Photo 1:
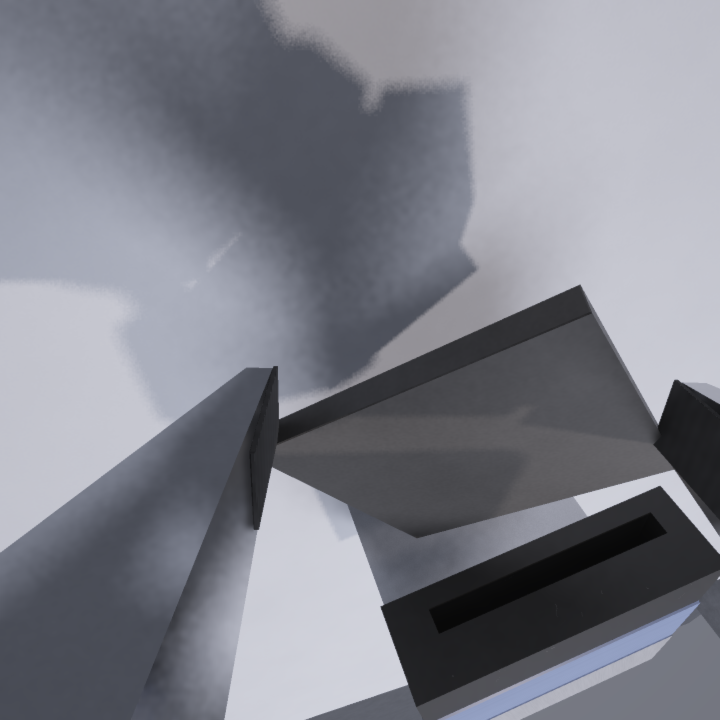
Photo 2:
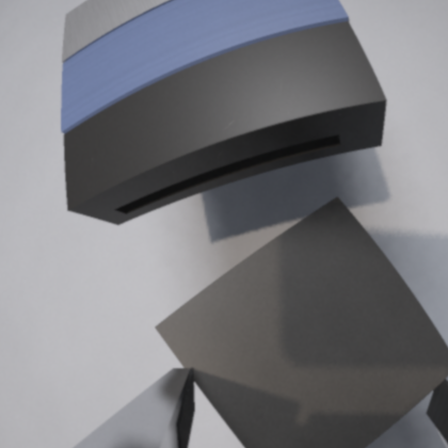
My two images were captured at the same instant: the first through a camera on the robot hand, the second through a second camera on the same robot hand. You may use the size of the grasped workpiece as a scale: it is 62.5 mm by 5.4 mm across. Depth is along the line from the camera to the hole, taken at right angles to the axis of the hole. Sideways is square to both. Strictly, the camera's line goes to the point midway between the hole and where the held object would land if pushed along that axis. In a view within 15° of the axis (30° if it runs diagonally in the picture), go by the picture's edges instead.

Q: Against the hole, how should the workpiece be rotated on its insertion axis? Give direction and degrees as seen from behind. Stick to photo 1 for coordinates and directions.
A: Anticlockwise 19°
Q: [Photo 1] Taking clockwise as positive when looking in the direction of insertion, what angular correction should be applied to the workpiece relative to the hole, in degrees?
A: -19°
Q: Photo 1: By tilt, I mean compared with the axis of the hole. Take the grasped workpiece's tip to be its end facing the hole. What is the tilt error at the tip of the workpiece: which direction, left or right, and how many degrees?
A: Right, 22°
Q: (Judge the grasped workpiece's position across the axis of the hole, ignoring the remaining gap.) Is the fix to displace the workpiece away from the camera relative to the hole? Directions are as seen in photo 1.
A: No
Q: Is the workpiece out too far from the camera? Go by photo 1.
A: Yes
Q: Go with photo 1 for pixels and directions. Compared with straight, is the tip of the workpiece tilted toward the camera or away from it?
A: The tip is tilted 15° away from the camera.
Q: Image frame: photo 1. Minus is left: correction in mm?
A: 7 mm
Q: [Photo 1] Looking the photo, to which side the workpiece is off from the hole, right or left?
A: Left
